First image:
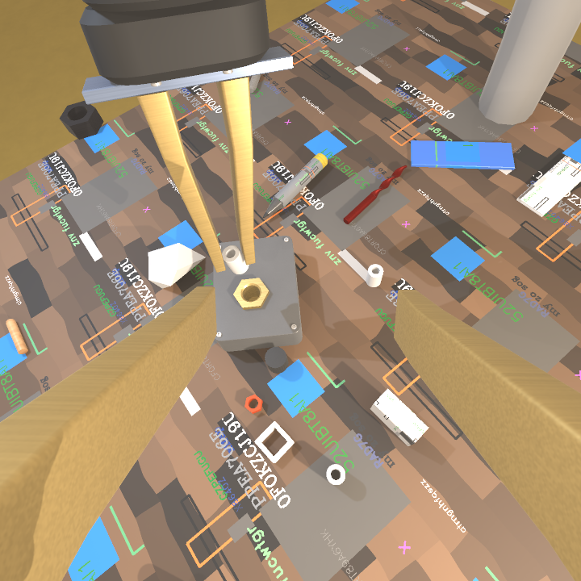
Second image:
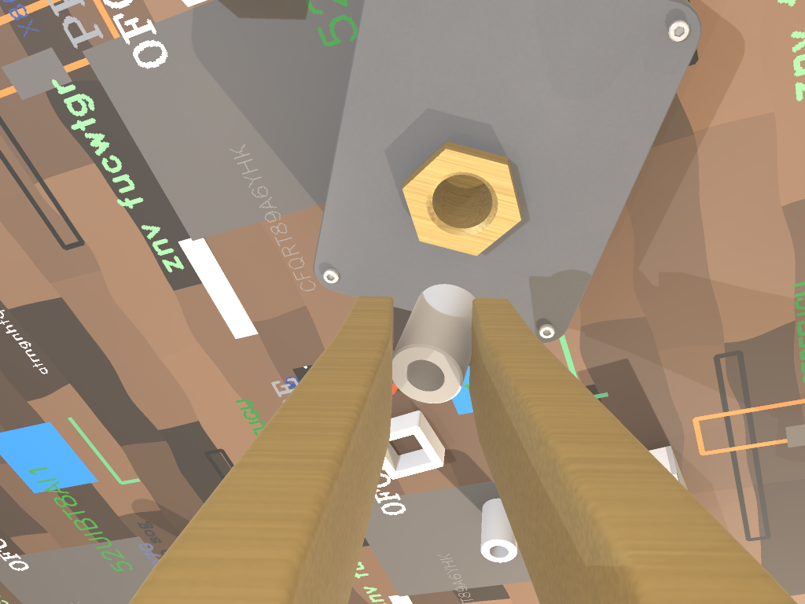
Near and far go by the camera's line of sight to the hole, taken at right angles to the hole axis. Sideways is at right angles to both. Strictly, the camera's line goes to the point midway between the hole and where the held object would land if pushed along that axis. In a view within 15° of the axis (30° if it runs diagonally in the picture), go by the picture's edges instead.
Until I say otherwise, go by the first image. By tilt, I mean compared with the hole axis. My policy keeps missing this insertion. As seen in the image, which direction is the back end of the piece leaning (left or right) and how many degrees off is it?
Left, 8.7 degrees
